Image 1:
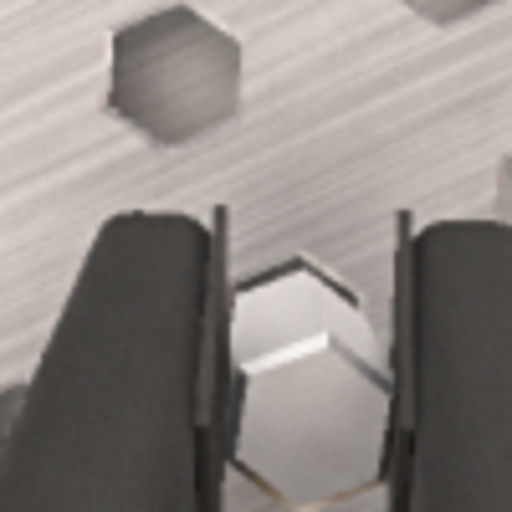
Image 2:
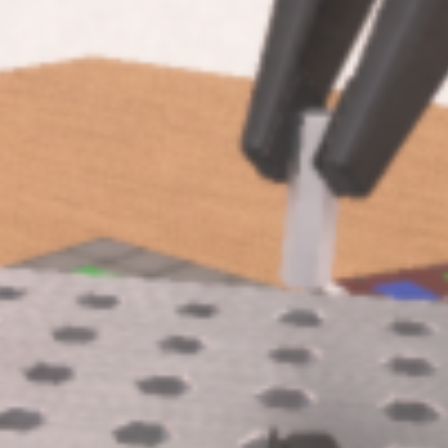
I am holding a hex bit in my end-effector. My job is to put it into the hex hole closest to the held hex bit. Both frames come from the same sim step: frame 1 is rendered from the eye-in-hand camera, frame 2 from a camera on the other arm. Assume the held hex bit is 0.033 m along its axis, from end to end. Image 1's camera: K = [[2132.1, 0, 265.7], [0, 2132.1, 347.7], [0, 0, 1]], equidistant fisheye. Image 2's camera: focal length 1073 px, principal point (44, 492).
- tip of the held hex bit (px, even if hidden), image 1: (293, 341)
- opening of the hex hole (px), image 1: (291, 329)
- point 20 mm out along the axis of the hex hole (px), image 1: (291, 364)
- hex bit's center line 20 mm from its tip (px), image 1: (304, 388)
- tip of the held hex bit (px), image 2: (304, 284)
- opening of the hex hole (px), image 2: (301, 317)
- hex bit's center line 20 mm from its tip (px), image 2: (314, 182)
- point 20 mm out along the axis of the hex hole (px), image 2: (312, 219)
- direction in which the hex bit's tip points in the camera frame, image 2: [0.02, 0.88, 0.47]
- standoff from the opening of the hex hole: 7 mm
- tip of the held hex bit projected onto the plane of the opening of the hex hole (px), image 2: (301, 317)
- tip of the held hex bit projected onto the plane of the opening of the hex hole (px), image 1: (293, 330)

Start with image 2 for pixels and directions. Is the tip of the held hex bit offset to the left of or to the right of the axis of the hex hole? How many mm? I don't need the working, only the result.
0 mm

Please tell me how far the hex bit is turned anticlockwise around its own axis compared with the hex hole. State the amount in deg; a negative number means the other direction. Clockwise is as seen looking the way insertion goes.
-3.9

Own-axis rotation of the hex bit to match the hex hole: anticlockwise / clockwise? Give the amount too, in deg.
3.9° anticlockwise

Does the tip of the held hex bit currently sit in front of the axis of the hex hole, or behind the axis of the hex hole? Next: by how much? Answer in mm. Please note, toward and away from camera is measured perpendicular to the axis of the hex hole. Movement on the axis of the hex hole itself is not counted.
0 mm

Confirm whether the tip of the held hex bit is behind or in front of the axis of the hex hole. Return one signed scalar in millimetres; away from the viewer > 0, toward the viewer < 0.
0

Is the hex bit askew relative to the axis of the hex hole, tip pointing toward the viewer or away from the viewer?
toward

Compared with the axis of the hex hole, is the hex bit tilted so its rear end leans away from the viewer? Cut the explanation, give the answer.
yes

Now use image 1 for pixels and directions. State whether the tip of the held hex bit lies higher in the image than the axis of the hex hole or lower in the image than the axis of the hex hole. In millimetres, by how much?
0 mm
